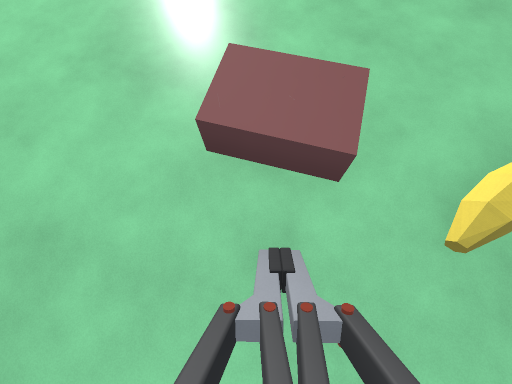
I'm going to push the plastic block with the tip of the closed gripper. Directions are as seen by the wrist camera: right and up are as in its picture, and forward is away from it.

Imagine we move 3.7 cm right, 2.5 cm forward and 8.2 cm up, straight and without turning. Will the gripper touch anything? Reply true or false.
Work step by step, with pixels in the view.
Path of the gripper's tip: [279, 257] to [332, 121]
Height above the table: 0.4 cm to 1.1 cm
After 5.1 cm, a finger hits the plastic block at [328, 170].
Answer: true
